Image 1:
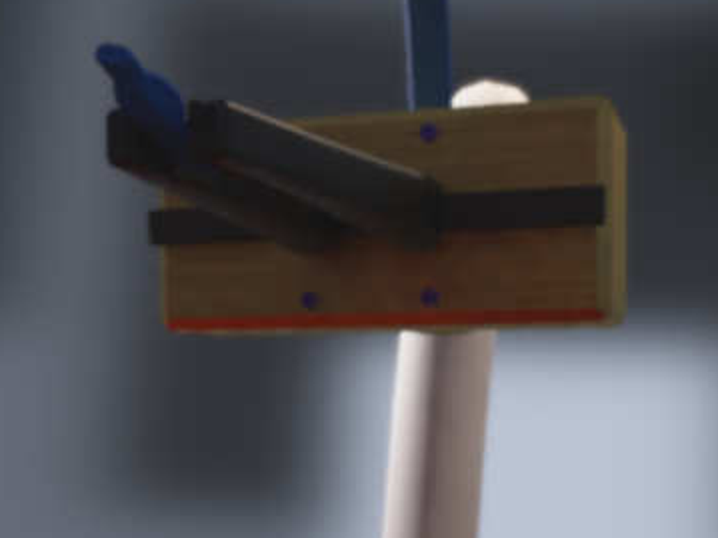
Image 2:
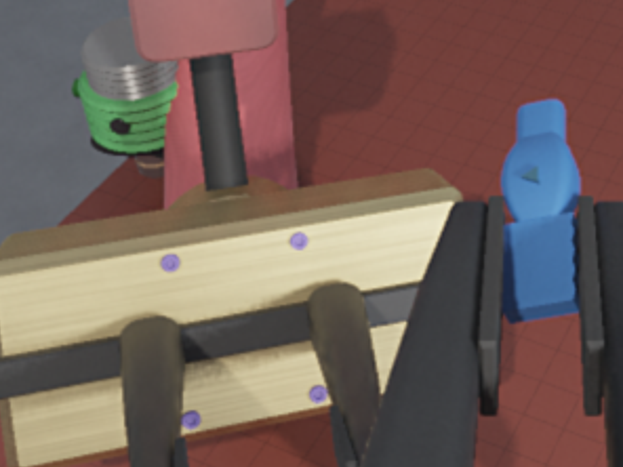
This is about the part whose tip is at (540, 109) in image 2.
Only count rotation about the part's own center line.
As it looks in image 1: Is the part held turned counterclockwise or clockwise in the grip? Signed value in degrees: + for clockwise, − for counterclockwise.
17
